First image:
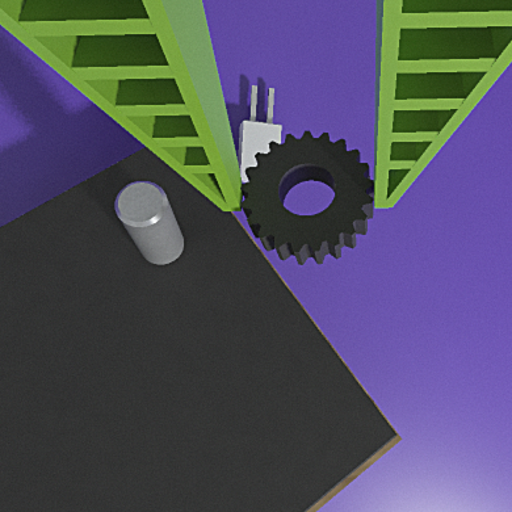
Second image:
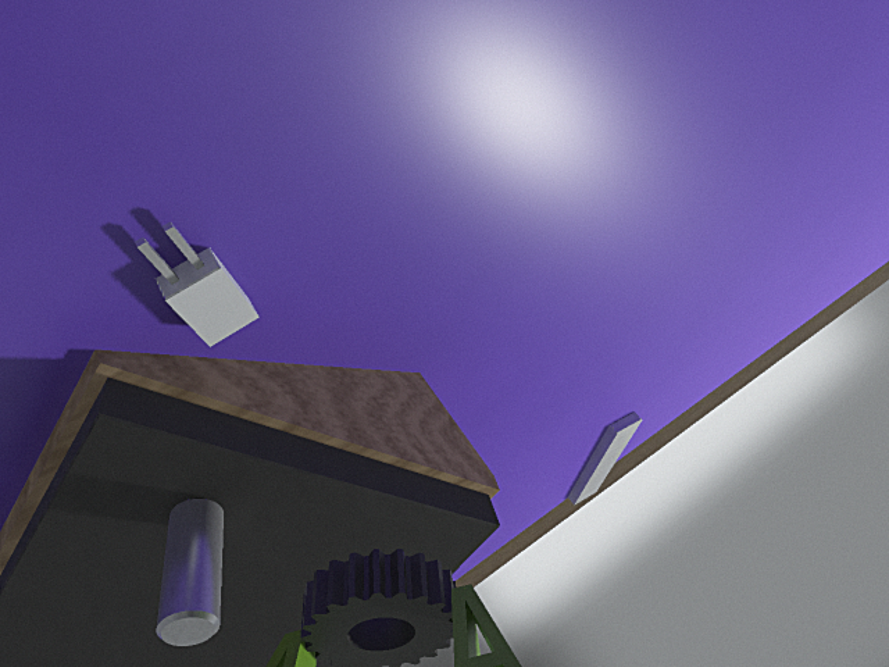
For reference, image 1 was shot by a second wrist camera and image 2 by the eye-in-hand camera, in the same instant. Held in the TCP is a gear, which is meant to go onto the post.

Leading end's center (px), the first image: (310, 205)
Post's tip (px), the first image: (140, 202)
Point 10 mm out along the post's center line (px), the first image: (129, 180)
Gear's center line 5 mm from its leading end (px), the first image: (308, 194)
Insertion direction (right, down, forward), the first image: [-0.12, 0.35, 0.93]
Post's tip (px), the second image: (188, 632)
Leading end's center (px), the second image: (380, 591)
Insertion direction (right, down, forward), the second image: [-0.24, -0.58, 0.78]
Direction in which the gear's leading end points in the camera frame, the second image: [-0.10, -0.62, 0.77]
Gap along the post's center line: 5 mm
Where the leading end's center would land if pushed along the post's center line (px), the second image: (375, 563)
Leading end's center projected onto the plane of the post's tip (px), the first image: (309, 215)
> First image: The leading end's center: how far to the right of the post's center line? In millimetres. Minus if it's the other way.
33
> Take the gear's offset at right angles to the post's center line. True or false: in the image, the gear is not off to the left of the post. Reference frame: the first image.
True
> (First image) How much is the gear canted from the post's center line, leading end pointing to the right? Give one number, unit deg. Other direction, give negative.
8
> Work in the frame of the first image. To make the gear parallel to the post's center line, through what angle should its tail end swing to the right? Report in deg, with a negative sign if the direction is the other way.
8
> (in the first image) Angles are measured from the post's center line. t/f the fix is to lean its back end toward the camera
true
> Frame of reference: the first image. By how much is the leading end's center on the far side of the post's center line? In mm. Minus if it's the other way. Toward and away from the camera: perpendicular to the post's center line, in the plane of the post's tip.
-10
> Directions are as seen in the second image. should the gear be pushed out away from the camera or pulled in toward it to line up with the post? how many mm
pushed out away from the camera, 12 mm
